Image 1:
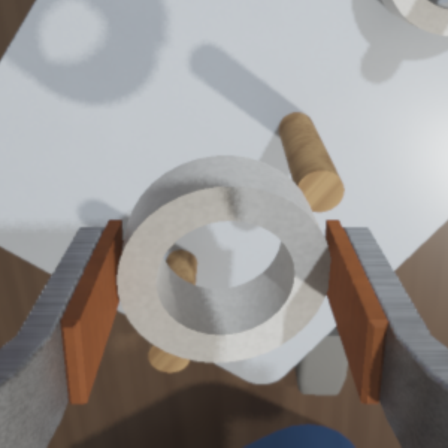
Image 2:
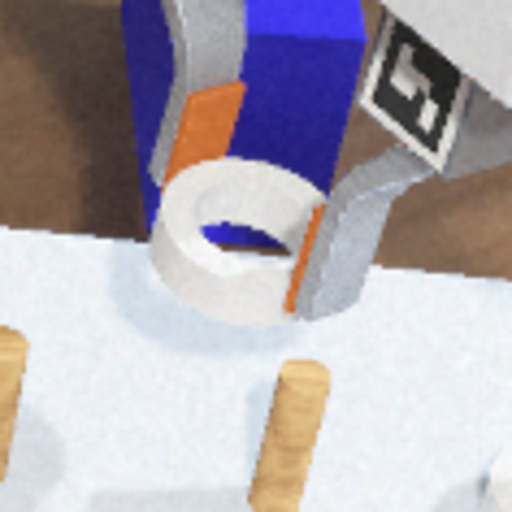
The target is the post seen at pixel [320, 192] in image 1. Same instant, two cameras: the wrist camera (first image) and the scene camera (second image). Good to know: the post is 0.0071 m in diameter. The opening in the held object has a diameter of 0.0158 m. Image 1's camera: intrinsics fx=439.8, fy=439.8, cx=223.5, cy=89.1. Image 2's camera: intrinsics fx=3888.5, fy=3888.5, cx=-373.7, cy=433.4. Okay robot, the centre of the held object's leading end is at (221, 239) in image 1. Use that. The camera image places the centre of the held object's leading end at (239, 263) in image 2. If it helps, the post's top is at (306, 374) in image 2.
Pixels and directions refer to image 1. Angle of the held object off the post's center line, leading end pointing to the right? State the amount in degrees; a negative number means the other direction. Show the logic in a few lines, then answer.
Leading end at (221, 239)
10 mm back along its center line: (228, 297)
If it were straight, that would be at (220, 298)
The difference has a component of 7.7 px to the right
At about 9.19 px/mm, that's 7.7 / 9.19 = 0.8 mm
Its rear end leans asin(0.8 / 10) = 5° that way, so its leading end points to the left
So: -5

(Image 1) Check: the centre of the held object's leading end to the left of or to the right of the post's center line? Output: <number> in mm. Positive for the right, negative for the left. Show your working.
Leading end at (221, 239), post at (320, 192)
Gap along the axis ≈ 8.8 mm
Pushed straight on, it lands at (221, 201)
Its miss has a component of 99.1 px to the left
Scale that way ≈ 6.77 px/mm
Offset = 99.1 / 6.77 = 14.6 mm
So: -14.6
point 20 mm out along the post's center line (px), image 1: (360, 295)
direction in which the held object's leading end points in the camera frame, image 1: [-0.08, -0.31, 0.95]
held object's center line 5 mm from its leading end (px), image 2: (248, 235)
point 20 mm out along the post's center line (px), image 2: (335, 257)
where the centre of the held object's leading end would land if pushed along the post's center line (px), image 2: (227, 313)

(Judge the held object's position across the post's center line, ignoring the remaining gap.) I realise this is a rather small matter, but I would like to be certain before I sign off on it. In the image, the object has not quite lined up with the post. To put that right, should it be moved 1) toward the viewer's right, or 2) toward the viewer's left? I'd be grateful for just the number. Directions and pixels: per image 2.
1

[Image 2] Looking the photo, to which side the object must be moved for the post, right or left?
Right
